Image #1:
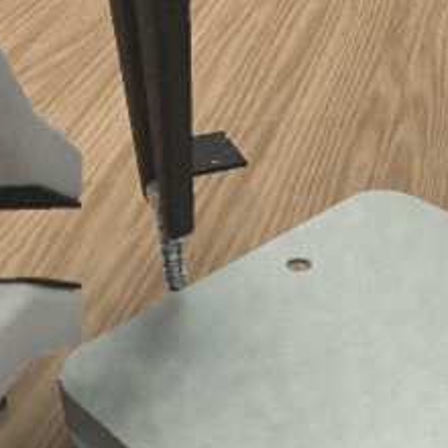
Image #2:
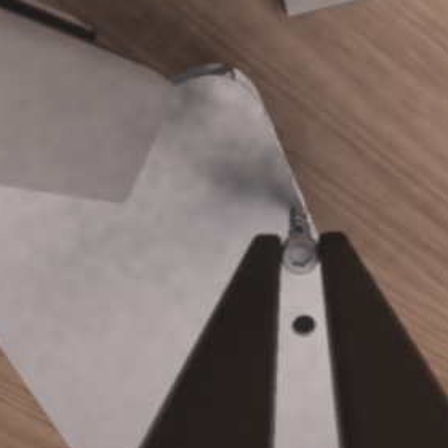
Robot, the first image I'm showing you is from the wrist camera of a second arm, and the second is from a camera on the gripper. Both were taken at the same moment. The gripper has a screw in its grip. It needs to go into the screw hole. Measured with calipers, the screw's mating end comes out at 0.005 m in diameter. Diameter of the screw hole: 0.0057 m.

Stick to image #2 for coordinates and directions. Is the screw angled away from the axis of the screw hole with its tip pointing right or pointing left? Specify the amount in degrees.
4° right
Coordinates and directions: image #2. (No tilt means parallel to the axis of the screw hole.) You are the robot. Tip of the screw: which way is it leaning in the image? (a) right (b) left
a
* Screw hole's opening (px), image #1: (299, 263)
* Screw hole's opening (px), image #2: (304, 325)
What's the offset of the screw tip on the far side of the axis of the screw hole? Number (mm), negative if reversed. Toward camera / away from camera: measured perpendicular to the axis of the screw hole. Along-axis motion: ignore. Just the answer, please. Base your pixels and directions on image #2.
-32.6
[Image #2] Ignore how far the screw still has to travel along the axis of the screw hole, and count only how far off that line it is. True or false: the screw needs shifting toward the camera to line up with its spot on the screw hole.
False
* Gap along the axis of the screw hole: 3.7 mm
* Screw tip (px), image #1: (175, 285)
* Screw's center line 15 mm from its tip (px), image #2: (299, 234)
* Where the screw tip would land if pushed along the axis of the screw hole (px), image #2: (297, 209)
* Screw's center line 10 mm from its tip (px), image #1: (171, 253)
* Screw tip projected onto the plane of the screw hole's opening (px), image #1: (176, 297)
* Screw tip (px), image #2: (298, 214)
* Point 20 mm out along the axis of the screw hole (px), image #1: (302, 193)
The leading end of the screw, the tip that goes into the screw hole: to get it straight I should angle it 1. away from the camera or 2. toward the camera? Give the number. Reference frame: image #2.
2
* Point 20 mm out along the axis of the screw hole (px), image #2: (311, 368)
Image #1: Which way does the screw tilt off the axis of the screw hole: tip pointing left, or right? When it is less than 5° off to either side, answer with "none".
none
